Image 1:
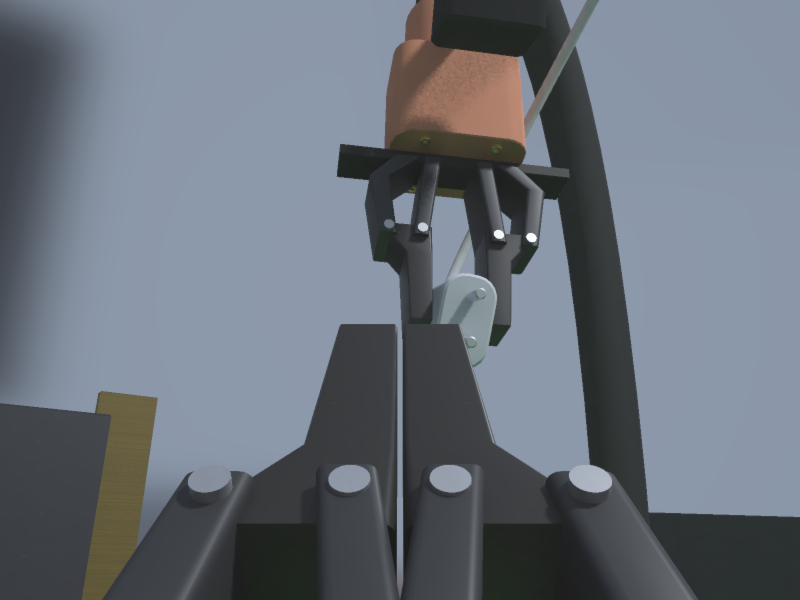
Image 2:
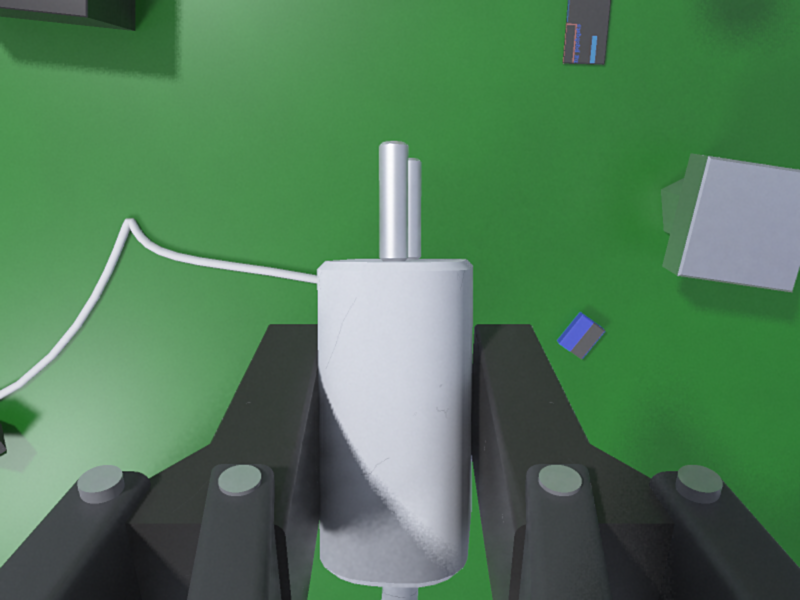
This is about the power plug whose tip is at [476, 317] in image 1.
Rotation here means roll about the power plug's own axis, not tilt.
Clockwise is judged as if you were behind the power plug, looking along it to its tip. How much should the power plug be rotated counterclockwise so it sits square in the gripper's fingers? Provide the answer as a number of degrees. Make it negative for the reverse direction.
-7
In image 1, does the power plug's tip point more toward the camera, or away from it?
toward
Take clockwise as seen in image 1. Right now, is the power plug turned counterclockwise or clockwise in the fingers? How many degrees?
7° clockwise
